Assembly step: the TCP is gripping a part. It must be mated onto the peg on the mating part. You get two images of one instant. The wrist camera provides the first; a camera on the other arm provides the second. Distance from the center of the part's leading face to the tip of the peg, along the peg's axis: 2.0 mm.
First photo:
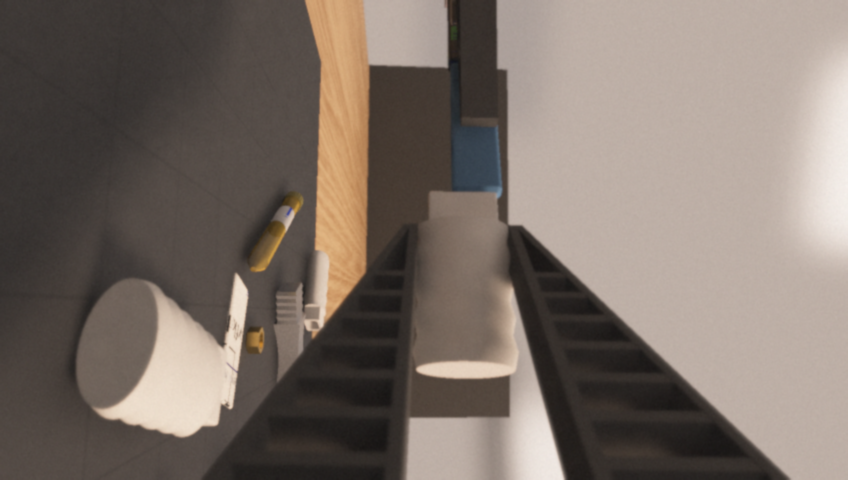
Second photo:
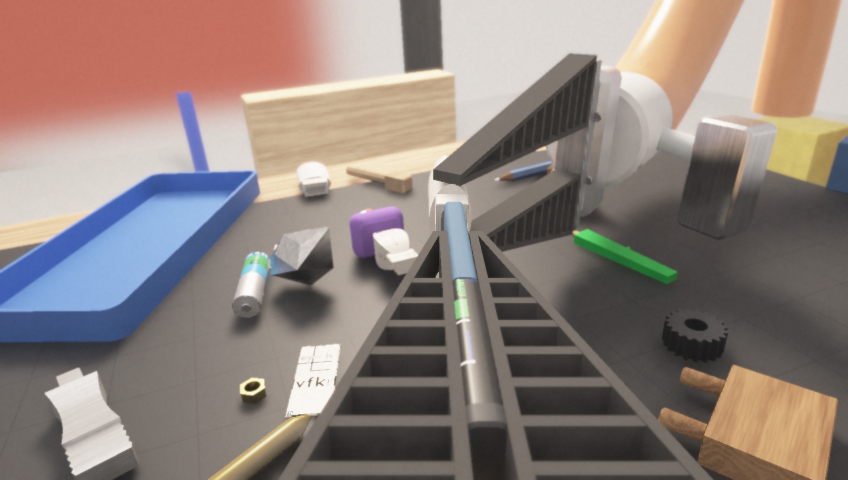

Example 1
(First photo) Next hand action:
Move the part 4 mm right. Then slide it straight on.
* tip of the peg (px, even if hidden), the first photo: [476, 196]
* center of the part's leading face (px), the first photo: [461, 201]
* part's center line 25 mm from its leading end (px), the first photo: [463, 277]
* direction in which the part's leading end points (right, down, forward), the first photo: [0.01, -0.86, 0.51]
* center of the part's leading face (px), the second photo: [451, 231]
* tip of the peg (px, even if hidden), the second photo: [453, 220]
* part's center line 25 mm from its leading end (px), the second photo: [448, 205]
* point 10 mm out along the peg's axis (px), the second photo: [451, 210]
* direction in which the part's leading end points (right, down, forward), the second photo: [0.00, 0.41, -0.91]
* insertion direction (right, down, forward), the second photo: [0.00, 0.41, -0.91]
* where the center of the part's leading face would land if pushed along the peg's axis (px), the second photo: [451, 233]
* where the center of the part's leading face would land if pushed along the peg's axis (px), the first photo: [461, 196]
